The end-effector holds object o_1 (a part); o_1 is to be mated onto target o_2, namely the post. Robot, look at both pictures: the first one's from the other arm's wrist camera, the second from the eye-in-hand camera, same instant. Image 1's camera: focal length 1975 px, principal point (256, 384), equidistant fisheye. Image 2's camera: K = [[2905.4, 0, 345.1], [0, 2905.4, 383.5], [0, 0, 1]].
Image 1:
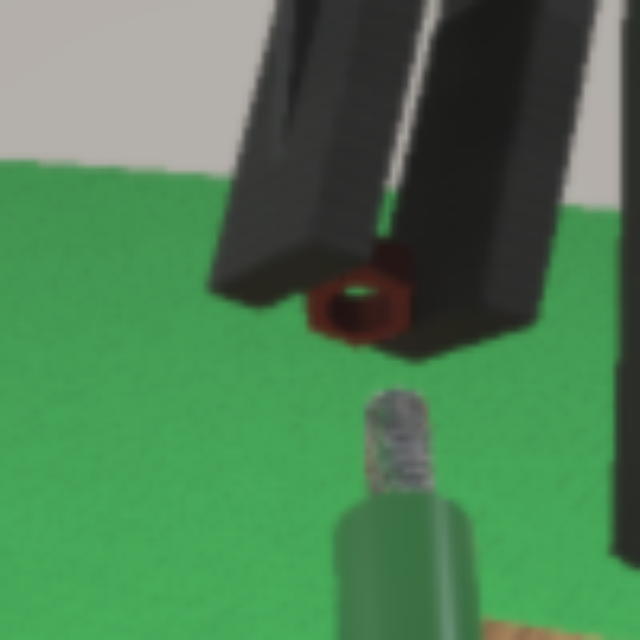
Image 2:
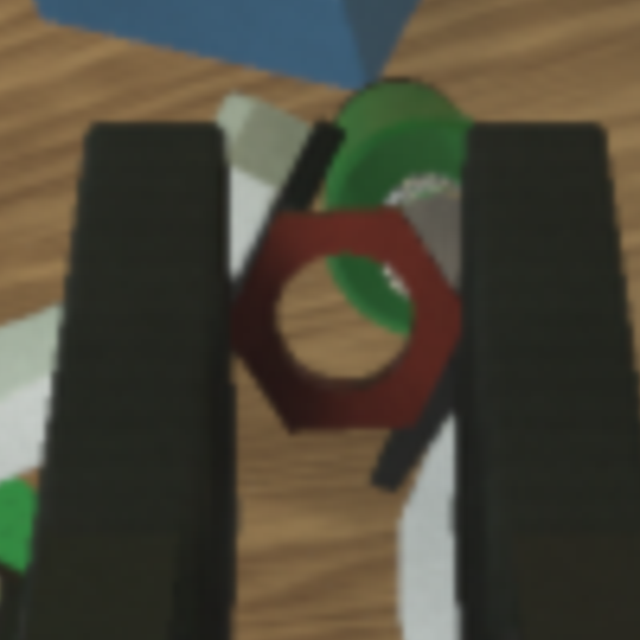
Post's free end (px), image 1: (396, 408)
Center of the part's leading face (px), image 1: (359, 310)
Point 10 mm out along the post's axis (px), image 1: (391, 326)
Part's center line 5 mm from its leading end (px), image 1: (357, 270)
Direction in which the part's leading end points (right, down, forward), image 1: [0.00, 0.75, -0.66]
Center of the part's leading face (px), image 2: (345, 312)
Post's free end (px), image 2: (440, 248)
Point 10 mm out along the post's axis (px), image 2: (447, 265)
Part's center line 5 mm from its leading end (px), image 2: (345, 323)
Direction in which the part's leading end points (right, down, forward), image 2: [0.00, -0.12, 0.99]
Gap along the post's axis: 8.1 mm
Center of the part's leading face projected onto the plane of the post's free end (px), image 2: (345, 296)
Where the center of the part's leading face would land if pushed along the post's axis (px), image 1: (363, 377)
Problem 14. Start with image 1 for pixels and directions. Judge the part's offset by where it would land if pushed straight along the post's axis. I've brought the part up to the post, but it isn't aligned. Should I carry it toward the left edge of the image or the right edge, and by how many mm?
The right edge, 2.8 mm
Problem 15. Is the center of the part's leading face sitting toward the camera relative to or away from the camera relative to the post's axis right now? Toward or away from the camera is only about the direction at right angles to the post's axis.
Toward
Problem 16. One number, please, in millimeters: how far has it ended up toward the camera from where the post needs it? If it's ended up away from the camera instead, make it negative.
+4.4 mm
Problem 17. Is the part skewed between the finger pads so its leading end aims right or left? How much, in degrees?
Can't tell exactly from this view: probably between 19 degrees left and 10 degrees right. A closer look or another angle would help.
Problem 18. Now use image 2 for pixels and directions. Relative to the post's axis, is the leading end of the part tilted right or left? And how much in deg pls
0 degrees
